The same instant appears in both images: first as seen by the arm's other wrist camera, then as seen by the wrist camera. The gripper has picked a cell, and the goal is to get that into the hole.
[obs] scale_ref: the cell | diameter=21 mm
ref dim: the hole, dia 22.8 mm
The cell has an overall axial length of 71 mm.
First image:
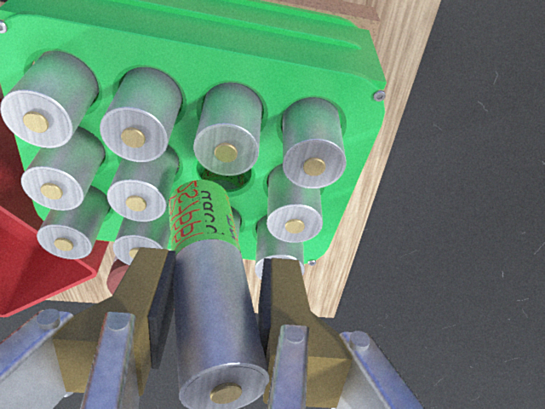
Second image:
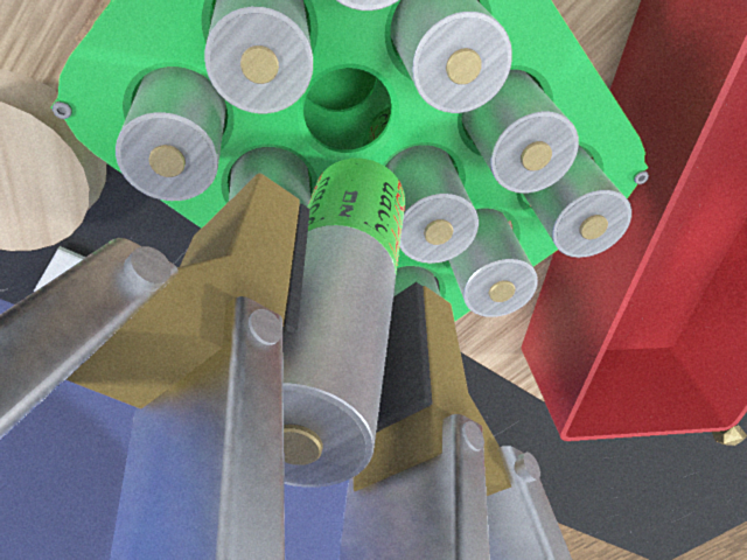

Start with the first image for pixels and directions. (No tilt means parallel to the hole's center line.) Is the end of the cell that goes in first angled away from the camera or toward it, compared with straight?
away

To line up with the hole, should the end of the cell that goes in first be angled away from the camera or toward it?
toward

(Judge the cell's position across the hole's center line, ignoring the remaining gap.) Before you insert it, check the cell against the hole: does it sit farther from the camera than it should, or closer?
Closer

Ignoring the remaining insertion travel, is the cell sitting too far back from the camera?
No.

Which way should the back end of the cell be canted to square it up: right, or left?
It should be canted left.

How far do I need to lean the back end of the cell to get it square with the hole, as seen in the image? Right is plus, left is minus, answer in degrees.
-12°

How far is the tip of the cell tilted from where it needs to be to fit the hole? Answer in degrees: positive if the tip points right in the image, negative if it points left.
-12°

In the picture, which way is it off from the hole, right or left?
left

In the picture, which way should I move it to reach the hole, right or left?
right

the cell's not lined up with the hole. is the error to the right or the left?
to the left
